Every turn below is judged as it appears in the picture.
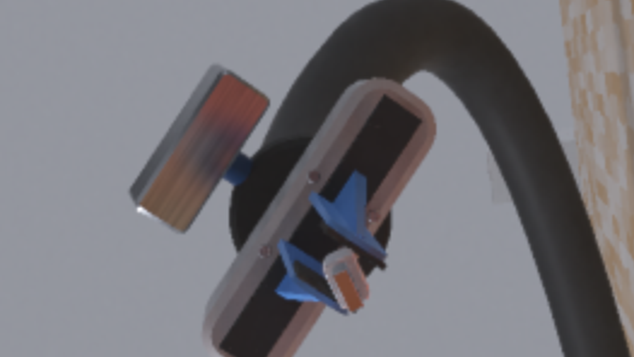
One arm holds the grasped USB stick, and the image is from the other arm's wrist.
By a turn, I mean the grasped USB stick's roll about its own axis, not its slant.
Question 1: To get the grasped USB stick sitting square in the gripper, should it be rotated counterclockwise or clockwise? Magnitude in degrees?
32 degrees counterclockwise
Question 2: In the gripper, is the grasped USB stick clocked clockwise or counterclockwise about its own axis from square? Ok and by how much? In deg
32 degrees clockwise
